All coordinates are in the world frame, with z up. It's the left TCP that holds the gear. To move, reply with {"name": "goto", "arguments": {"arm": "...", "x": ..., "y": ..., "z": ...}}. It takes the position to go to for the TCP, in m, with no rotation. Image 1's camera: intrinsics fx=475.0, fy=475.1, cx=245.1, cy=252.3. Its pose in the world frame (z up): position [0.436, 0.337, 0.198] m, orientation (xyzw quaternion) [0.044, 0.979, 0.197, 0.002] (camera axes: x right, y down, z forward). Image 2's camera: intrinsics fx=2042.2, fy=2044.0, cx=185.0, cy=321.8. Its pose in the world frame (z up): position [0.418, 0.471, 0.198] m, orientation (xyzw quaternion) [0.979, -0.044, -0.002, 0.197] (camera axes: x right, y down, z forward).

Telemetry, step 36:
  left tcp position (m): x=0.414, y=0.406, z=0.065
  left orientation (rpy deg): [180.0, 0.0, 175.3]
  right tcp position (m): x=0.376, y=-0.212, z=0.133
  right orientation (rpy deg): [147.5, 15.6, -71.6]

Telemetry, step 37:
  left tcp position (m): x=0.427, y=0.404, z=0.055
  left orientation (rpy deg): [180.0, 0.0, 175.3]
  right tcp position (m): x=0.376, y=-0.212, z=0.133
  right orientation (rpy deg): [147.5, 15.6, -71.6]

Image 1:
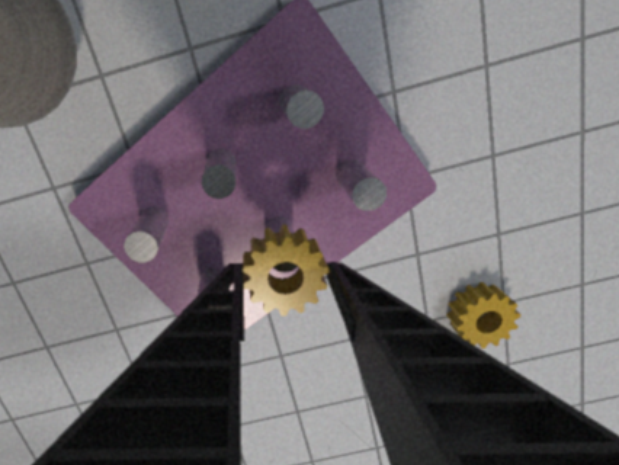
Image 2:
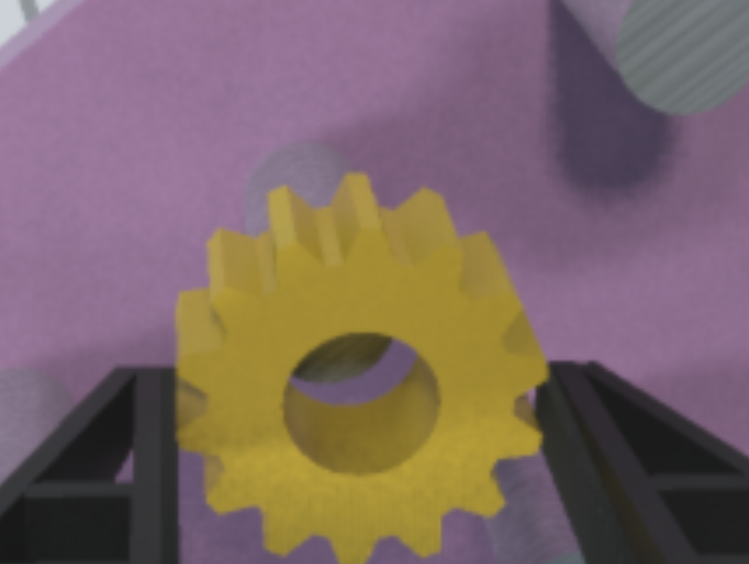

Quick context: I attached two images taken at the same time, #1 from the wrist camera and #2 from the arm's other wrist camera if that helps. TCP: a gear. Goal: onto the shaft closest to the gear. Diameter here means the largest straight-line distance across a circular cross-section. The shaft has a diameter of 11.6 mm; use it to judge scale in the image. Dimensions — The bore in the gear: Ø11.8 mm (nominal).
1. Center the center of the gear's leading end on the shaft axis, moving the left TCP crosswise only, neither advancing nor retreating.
{"name": "goto", "arguments": {"arm": "left", "x": 0.426, "y": 0.404, "z": 0.055}}
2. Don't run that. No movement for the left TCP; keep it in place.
{"name": "goto", "arguments": {"arm": "left", "x": 0.427, "y": 0.404, "z": 0.055}}
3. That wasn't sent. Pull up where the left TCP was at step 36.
x=0.414, y=0.406, z=0.065
